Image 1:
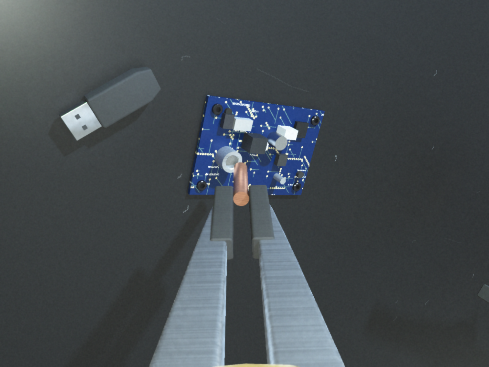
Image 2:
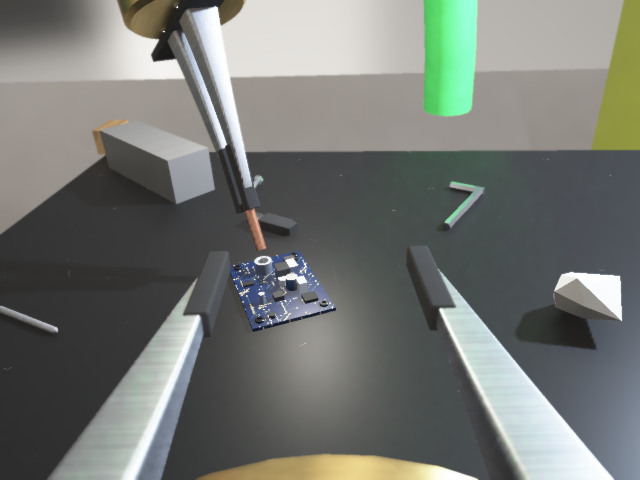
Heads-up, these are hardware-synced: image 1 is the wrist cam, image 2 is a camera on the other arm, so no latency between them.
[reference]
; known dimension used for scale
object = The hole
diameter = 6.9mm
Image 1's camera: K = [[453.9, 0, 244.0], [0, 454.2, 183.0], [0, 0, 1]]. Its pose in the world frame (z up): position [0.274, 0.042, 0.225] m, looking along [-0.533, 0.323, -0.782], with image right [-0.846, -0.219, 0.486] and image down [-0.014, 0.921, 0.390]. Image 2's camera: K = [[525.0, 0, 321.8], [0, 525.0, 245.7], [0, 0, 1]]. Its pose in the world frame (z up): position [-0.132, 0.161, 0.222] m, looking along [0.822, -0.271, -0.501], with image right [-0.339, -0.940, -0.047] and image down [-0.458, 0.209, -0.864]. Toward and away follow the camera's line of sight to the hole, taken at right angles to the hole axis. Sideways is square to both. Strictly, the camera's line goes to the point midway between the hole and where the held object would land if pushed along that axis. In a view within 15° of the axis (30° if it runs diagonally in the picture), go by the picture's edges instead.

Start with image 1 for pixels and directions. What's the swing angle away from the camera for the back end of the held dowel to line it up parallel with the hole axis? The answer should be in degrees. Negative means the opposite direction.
22
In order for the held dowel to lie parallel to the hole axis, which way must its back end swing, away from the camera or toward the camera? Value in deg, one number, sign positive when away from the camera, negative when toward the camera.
22
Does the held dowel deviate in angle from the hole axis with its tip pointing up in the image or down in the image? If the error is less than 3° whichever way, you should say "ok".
up
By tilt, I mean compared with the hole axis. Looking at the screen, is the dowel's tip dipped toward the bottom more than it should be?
No
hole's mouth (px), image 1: (232, 162)
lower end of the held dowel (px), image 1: (240, 168)
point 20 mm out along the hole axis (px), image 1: (252, 177)
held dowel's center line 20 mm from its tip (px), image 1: (240, 186)
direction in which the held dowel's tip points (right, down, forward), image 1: [-0.02, -0.42, 0.91]
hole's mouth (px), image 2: (262, 260)
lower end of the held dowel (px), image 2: (261, 249)
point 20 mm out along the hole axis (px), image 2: (259, 233)
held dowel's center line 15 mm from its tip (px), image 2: (254, 227)
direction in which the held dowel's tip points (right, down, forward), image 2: [0.28, 0.95, 0.09]
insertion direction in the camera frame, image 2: [0.05, 0.86, 0.50]
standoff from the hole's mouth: 8.4 mm
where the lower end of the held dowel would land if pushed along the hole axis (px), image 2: (262, 260)
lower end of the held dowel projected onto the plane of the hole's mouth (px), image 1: (232, 162)
